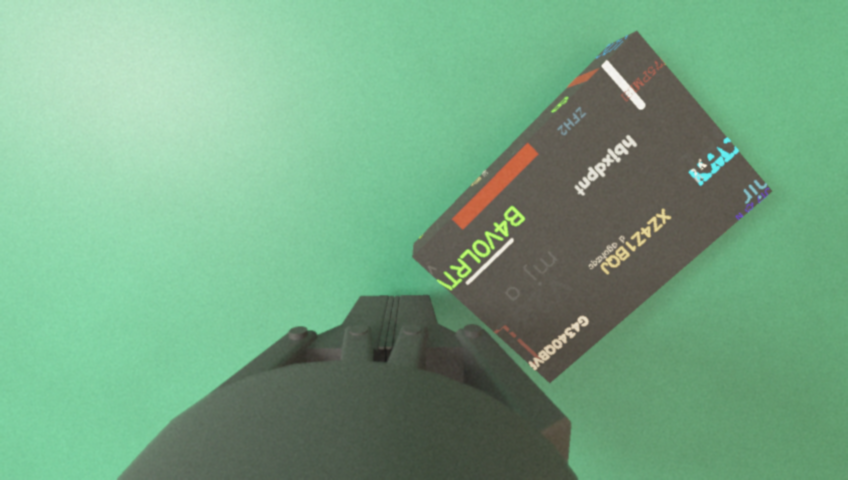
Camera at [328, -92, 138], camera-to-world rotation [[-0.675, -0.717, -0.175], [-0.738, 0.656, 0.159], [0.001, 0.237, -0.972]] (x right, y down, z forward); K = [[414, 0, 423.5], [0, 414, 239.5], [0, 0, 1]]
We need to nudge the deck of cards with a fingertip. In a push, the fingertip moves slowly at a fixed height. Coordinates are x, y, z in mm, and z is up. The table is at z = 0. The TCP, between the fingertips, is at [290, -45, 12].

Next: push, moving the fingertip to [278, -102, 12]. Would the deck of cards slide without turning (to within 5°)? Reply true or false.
true
